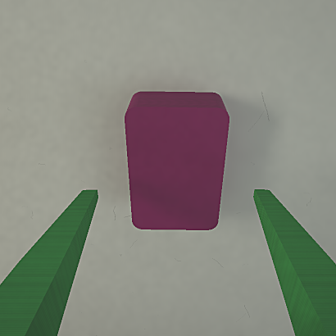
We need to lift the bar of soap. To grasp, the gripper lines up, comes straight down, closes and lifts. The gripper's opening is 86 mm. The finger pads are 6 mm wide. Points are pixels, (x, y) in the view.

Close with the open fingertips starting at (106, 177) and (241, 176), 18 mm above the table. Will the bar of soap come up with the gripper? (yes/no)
yes
